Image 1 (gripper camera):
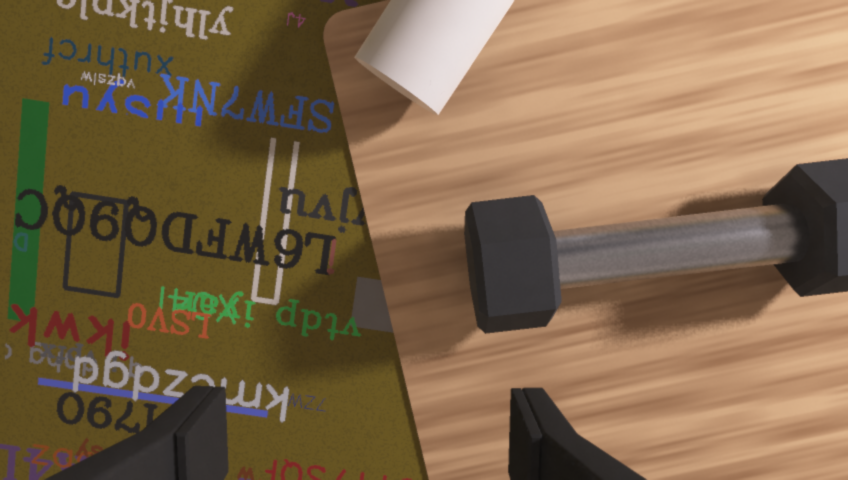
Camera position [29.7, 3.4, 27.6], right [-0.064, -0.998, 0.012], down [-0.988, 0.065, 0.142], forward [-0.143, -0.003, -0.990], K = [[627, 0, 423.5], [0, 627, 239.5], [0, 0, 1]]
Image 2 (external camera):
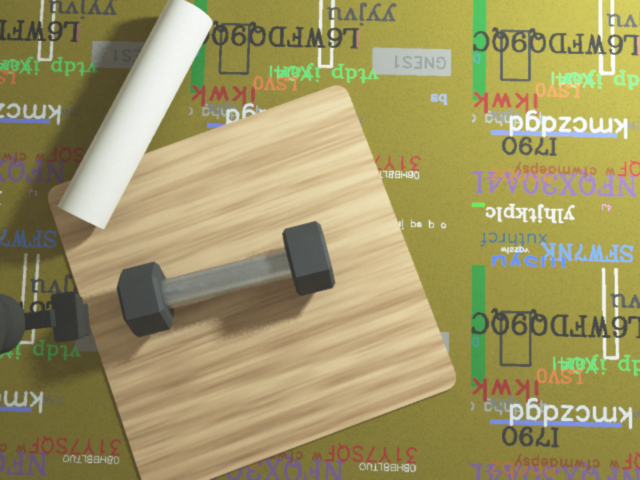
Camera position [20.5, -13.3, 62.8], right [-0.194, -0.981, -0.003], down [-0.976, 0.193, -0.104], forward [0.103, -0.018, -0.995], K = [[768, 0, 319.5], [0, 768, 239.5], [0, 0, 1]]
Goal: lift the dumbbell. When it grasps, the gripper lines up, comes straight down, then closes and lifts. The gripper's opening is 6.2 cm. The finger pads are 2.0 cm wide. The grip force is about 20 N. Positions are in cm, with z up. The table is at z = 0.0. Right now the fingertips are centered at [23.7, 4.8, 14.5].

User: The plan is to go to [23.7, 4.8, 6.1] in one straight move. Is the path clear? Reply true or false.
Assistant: true
